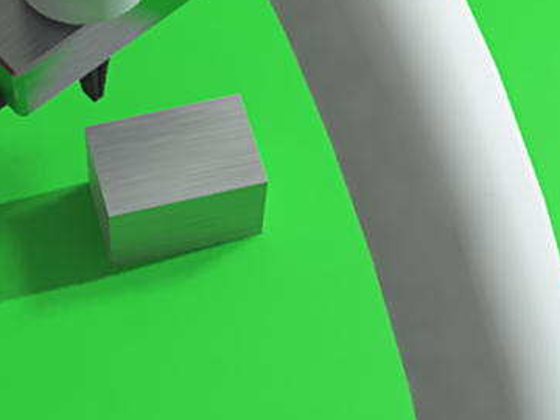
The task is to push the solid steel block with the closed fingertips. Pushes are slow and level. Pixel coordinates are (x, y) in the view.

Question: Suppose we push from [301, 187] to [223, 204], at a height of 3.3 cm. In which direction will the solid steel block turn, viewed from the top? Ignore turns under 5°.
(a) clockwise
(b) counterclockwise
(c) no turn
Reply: a
